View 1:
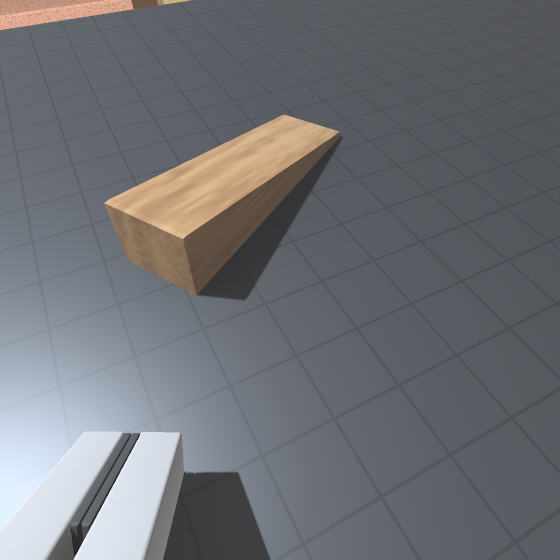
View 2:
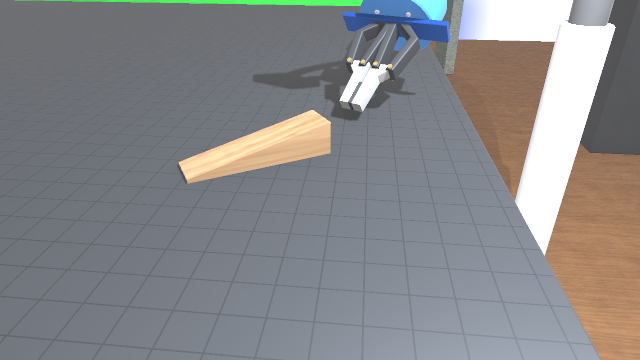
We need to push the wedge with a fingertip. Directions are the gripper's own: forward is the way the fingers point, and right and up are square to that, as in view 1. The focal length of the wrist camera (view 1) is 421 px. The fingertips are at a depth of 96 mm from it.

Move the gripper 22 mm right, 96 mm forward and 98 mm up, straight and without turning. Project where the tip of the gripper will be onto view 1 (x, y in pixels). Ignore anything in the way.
[253, 77]

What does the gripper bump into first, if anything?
The wedge
